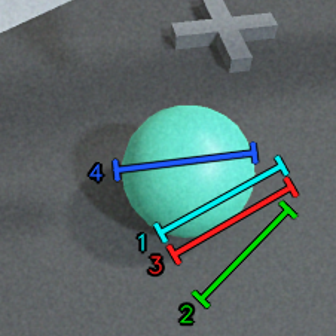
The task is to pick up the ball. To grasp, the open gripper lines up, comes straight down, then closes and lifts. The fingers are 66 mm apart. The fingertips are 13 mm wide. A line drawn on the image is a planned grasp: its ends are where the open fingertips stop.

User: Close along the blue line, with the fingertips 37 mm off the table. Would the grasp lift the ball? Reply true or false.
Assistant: true
